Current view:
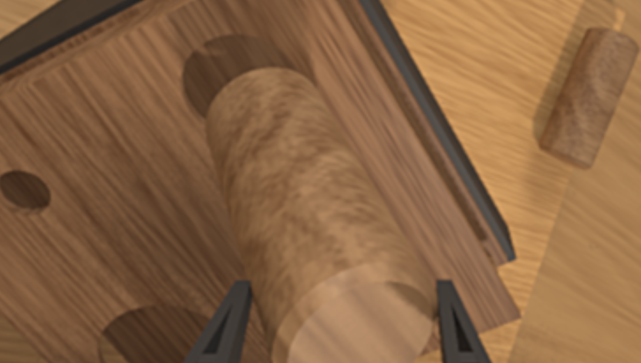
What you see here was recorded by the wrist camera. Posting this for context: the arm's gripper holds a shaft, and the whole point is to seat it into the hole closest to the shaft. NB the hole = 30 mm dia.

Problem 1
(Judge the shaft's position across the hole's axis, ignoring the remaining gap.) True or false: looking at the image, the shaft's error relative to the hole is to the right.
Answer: True
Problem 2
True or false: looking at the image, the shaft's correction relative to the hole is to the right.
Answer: False
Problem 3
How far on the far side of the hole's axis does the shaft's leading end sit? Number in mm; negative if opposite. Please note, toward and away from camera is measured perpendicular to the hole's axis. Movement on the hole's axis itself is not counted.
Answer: 2.6
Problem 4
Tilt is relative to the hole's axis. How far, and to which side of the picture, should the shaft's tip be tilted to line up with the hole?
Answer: 20° to the right
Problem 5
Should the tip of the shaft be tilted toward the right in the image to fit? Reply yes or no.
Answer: yes
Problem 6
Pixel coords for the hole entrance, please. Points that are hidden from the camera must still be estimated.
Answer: [240, 88]
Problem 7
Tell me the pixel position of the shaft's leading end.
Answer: [263, 116]
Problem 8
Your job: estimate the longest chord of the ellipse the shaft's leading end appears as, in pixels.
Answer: 103
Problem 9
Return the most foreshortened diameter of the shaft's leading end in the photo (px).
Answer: 84
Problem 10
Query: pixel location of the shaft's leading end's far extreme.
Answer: [252, 159]
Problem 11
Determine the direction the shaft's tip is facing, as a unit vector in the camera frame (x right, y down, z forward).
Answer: [-0.35, -0.40, 0.85]
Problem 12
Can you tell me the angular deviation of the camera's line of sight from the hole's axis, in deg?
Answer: 31
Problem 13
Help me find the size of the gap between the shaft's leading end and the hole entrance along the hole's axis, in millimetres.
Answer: 5.6
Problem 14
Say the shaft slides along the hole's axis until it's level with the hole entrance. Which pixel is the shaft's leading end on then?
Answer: [266, 104]
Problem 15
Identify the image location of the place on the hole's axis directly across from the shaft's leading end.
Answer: [237, 100]
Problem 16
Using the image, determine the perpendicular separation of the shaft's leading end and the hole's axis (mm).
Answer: 7.7
